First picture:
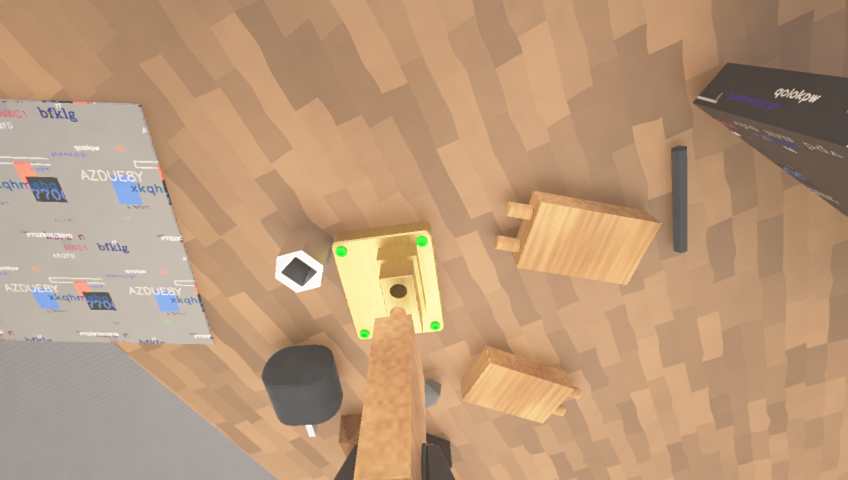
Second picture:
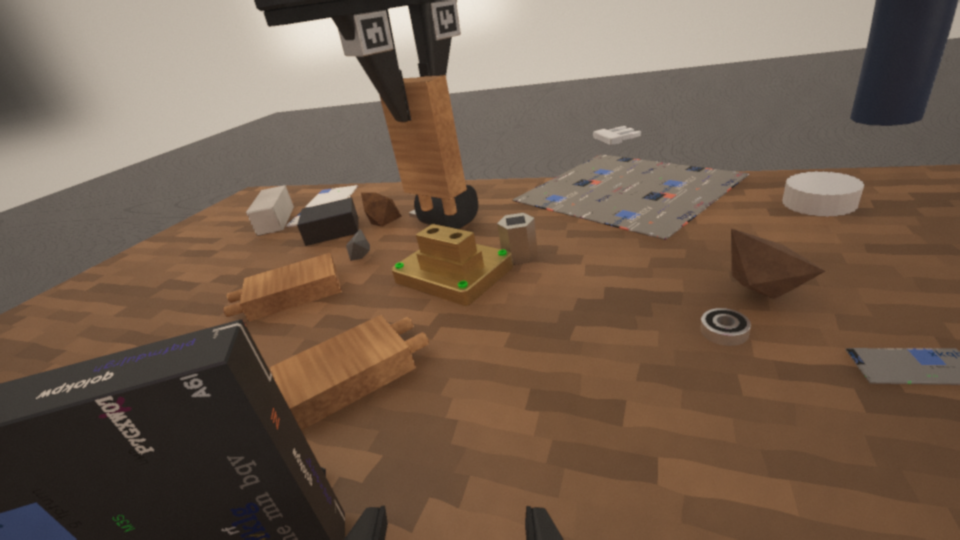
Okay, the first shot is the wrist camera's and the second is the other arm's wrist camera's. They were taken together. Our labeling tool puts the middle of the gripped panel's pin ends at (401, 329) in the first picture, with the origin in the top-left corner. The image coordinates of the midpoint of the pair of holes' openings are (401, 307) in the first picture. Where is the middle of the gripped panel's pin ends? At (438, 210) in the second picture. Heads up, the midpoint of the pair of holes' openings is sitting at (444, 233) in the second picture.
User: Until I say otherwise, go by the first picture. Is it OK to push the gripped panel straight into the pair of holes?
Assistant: Yes. It's lined up and straight, so guide it straight in.
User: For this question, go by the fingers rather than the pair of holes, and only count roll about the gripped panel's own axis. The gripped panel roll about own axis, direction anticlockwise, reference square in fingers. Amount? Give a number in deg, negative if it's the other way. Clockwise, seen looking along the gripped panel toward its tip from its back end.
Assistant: 8.4
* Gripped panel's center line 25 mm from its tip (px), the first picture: (400, 373)
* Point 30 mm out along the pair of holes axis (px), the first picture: (399, 353)
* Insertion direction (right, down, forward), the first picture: [-0.01, -0.50, 0.87]
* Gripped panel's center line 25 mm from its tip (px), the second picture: (430, 172)
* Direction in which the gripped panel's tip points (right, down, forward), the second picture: [0.16, 0.85, 0.50]
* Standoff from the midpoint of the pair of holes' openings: 15.7 mm
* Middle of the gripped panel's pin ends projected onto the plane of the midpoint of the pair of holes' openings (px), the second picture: (443, 233)
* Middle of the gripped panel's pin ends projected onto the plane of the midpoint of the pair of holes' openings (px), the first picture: (402, 306)
